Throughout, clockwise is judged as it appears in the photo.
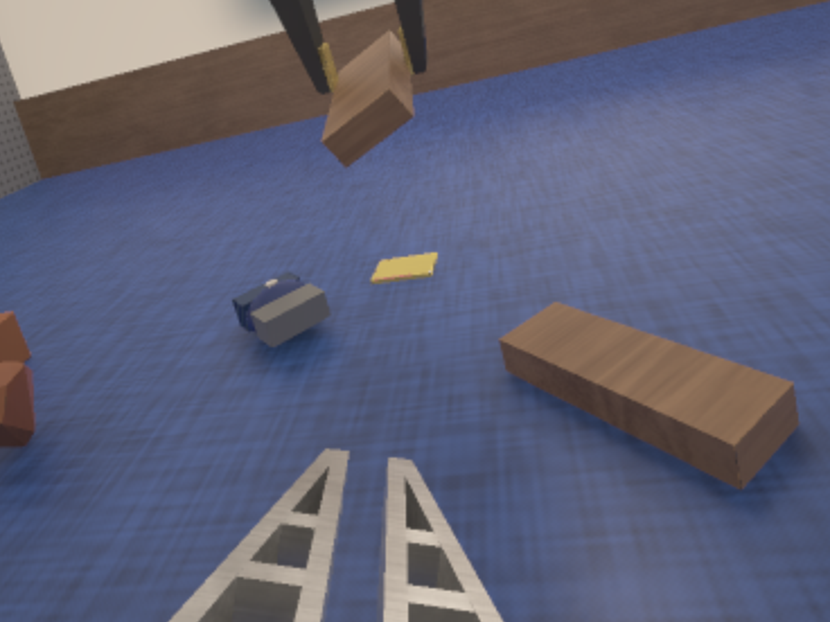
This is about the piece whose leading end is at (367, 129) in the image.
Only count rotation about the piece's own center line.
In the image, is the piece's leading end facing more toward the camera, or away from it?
toward

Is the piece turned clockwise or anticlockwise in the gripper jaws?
anticlockwise

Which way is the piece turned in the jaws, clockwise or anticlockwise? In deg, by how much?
anticlockwise, 25 degrees
